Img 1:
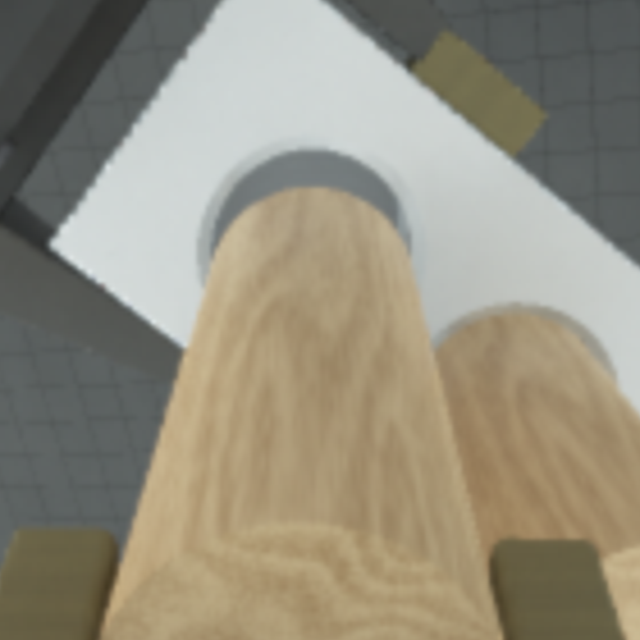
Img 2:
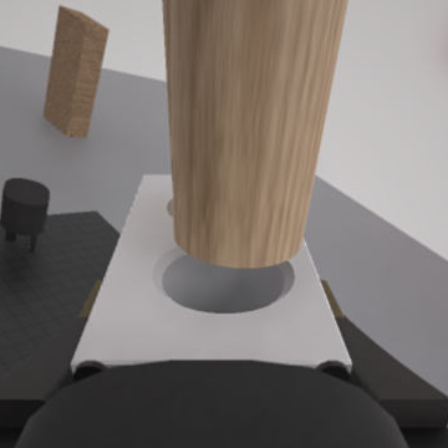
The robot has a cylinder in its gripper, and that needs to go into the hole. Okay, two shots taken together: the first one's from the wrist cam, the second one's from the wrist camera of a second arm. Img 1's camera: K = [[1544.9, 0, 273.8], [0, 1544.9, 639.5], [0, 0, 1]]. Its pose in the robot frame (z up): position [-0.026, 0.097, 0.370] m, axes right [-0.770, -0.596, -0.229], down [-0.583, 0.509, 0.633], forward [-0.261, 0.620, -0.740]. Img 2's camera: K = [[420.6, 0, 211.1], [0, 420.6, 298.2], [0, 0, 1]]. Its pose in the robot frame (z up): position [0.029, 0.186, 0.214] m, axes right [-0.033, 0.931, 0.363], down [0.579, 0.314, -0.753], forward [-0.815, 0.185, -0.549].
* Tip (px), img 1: [311, 293]
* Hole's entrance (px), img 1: [311, 255]
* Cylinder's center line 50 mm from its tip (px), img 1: [308, 395]
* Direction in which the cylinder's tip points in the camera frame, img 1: [0.03, -0.43, 0.90]
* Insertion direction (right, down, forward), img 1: [0.00, -0.40, 0.91]
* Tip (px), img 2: [237, 234]
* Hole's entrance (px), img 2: [223, 270]
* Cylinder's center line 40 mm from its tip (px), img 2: [255, 30]
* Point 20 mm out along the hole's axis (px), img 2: [224, 189]
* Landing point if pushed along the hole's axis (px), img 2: [236, 266]
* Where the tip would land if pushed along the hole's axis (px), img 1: [310, 281]
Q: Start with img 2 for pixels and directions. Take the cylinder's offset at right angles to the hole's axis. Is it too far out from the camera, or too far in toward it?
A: Too far out from the camera, 2.3 mm.
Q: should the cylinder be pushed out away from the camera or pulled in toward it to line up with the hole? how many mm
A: pulled in toward the camera, 2.3 mm
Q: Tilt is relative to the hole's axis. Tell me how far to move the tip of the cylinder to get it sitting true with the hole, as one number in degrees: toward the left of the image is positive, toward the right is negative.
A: -3°
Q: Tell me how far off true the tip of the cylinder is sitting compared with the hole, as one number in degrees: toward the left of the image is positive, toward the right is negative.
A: 3°
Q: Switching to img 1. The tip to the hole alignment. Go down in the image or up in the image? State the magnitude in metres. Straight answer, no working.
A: Up, 0.0038 m
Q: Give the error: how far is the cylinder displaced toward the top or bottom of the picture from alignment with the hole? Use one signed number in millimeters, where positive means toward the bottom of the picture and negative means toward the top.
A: +3.8 mm
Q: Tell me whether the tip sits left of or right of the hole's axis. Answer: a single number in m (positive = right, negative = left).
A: -0.0002
